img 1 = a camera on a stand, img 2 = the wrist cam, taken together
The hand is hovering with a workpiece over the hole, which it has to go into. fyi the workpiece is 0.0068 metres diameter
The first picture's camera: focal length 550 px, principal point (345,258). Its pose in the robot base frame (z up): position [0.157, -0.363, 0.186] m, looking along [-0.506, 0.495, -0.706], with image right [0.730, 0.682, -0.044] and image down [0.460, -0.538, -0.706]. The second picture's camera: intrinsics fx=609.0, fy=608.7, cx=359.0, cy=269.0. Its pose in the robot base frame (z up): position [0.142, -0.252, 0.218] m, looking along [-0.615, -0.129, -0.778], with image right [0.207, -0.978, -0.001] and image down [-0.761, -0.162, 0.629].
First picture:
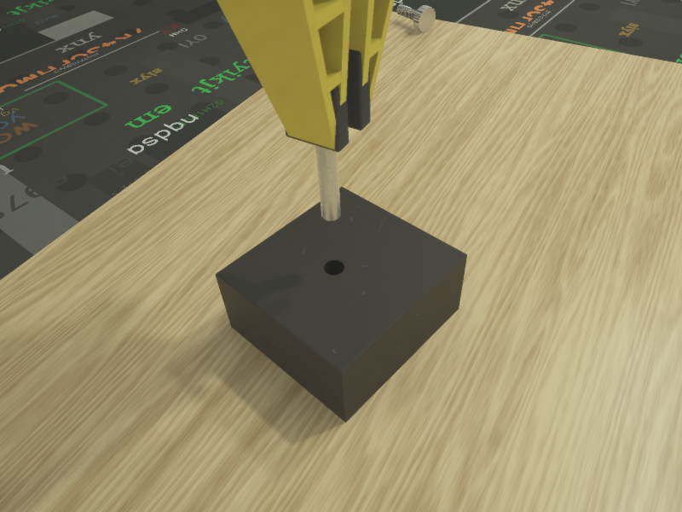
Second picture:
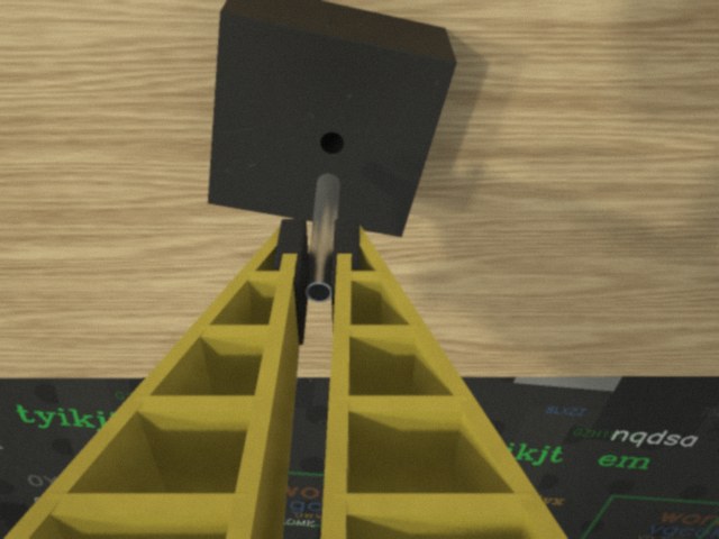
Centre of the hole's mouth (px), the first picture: (334,267)
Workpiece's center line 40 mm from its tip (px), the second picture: (321,267)
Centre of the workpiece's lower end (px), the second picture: (328,183)
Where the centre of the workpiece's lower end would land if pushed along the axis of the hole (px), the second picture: (331,141)
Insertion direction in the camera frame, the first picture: [0.04, 0.71, 0.71]
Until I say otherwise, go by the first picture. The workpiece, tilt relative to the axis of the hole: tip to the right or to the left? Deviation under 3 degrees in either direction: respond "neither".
neither
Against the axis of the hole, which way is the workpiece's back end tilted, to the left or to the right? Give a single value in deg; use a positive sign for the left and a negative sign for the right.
-0.3
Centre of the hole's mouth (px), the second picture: (332,143)
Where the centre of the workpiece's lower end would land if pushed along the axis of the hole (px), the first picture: (335,267)
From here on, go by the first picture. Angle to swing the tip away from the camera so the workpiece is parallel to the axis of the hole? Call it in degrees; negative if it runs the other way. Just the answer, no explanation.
+0.1
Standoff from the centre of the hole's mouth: 2.71 cm
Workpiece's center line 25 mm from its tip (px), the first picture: (326,154)
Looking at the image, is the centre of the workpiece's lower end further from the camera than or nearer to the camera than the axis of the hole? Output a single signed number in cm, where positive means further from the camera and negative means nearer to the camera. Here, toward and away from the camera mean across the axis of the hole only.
-0.03
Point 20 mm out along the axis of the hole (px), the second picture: (329,173)
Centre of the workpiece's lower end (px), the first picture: (331,214)
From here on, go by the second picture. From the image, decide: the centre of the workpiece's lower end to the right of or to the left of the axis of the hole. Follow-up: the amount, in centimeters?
Left, 0.01 cm
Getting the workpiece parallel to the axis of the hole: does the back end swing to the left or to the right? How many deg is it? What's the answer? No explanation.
Right, 0.3 degrees
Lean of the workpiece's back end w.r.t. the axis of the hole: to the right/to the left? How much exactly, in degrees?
Left, 0.3 degrees
